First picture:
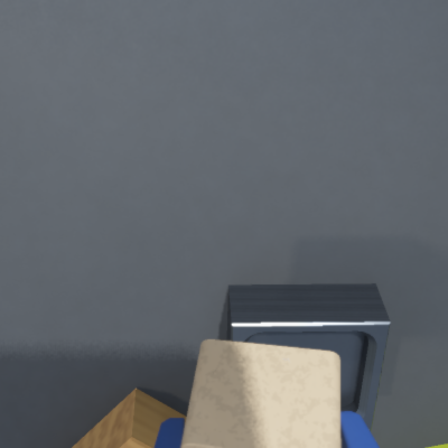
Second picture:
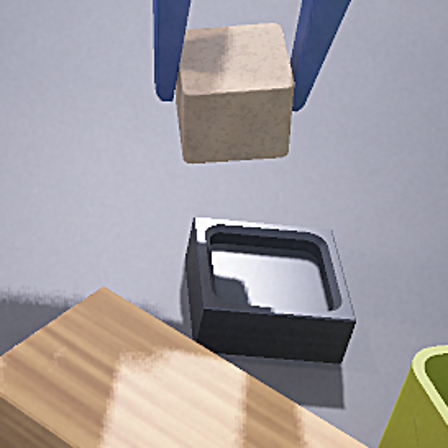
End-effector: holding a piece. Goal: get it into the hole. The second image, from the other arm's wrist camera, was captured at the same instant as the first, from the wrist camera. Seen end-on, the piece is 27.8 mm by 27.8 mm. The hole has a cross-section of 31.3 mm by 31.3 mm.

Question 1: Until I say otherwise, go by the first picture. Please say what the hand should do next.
Tilt the piece's tail end 11° to the right and 6° nearer to the camera, pivoting on its leading end. Roll it 2° clockwise, as seen from its tail end. Shift the piece 0.0087 m to the right and 0.0282 m further from the camera. Then guide it straight in.
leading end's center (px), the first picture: (268, 386)
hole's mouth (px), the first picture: (305, 382)
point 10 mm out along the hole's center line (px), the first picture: (311, 412)
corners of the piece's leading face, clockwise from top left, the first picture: (200, 337), (341, 351), (331, 432), (205, 417)
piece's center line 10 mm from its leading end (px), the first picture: (264, 430)
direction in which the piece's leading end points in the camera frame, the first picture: [0.15, -0.58, 0.80]
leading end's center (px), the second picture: (230, 127)
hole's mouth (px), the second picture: (271, 266)
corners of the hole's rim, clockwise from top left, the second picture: (209, 226), (320, 236), (338, 308), (219, 298)
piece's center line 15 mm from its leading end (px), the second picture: (232, 82)
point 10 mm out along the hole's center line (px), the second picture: (279, 236)
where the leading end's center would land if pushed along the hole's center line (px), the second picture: (213, 205)
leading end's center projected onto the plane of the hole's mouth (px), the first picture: (257, 304)
